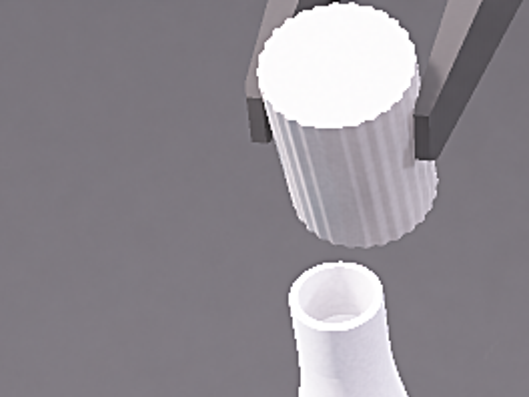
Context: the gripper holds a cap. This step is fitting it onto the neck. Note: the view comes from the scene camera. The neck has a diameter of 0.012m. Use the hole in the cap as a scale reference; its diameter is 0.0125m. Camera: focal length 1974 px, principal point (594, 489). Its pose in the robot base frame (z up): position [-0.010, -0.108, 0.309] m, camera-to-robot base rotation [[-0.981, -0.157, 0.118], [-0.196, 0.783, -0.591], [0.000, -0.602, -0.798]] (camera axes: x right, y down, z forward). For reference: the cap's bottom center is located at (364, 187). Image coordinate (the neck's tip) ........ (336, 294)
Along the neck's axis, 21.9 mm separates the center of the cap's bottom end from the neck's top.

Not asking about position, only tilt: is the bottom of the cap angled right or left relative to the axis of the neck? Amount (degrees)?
4° right
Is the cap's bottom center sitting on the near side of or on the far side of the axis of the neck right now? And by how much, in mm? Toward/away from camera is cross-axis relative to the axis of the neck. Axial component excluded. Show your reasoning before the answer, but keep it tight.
Bottom at (364, 187), neck at (336, 294)
Gap along the axis ≈ 21.9 mm
Pushed straight on, it lands at (380, 312)
Its miss has a component of 23.0 px to the near side
Scale that way ≈ 5.78 px/mm
Offset = 23.0 / 5.78 = 4.0 mm
Answer: 4.0 mm to the near side
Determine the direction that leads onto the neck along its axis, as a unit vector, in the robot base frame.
[0.00, 0.00, -1.00]
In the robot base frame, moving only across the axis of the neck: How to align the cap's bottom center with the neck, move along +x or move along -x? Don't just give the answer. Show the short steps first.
Move right ≈ -5.3 mm, along [-0.93, -0.36, 0.00]
Move to the far side ≈ 4.0 mm, along [0.36, -0.93, 0.00]
x: -5.3 × -0.93 + 4.0 × 0.36 = 6.4 mm
Answer: +x
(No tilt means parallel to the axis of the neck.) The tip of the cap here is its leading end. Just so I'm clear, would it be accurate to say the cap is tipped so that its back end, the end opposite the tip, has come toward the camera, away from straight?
Yes
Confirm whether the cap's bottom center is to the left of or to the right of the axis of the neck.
Right
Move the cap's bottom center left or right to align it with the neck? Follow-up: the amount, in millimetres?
5.3 mm left
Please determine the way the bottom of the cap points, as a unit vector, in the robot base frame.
[0.00, -0.17, -0.98]
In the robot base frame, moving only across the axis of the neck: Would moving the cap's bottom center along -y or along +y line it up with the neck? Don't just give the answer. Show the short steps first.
Move right ≈ -5.3 mm, along [-0.93, -0.36, 0.00]
Move to the far side ≈ 4.0 mm, along [0.36, -0.93, 0.00]
y: -5.3 × -0.36 + 4.0 × -0.93 = -1.8 mm
Answer: -y
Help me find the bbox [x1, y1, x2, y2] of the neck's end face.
[289, 261, 382, 329]
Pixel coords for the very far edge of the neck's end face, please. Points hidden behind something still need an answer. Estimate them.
(331, 261)
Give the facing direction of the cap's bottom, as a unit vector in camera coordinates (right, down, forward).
[0.03, 0.46, 0.89]
